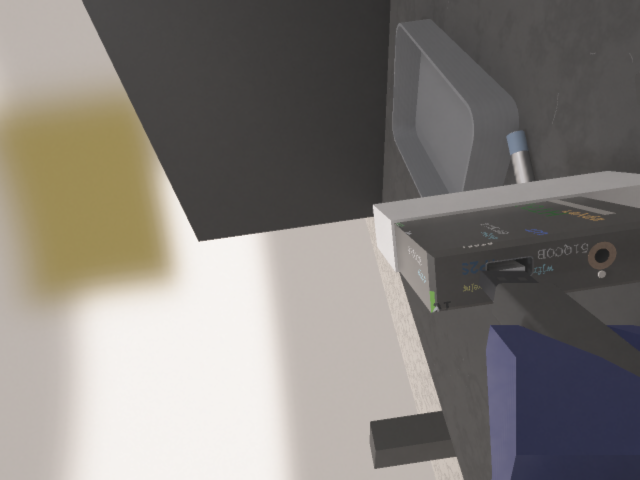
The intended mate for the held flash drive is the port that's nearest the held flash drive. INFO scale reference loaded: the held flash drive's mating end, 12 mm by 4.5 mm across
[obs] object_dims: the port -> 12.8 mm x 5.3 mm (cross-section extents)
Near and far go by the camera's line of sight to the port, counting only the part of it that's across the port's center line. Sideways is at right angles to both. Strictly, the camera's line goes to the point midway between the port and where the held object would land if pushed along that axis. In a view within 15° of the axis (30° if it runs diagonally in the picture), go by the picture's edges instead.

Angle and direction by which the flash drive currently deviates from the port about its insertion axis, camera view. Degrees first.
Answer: 8° clockwise
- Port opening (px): (509, 269)
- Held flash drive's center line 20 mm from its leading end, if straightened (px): (544, 307)
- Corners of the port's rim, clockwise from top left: (486, 263), (532, 256), (532, 274), (487, 281)
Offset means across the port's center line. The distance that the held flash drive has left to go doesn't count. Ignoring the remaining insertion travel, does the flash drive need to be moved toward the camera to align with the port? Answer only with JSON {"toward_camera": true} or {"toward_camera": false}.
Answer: {"toward_camera": false}
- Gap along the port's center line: 2 mm
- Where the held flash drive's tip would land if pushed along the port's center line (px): (497, 275)
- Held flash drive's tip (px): (501, 277)
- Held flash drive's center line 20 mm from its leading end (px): (539, 315)
